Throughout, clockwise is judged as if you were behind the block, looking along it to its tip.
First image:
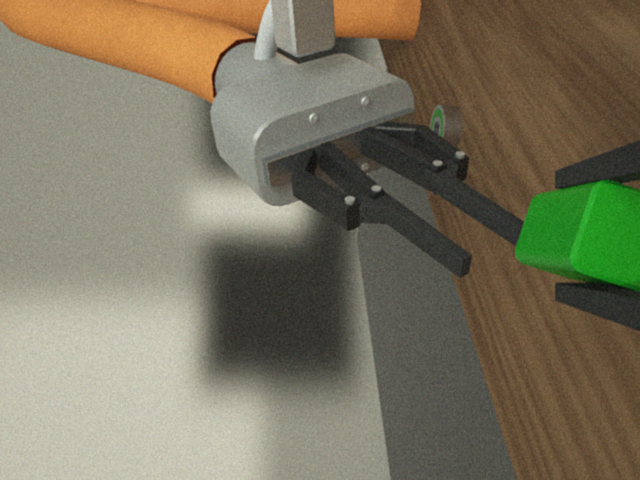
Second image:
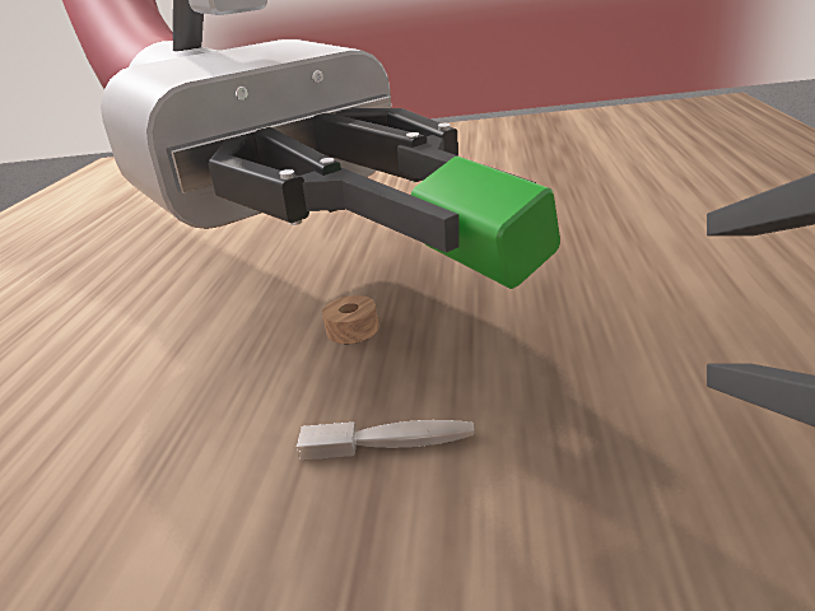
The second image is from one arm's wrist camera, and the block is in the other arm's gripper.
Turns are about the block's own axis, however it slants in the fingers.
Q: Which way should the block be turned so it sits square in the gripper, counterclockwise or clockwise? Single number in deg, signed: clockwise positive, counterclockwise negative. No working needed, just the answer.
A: -18
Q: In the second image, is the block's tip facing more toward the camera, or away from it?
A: Toward
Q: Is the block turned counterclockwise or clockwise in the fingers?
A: Clockwise
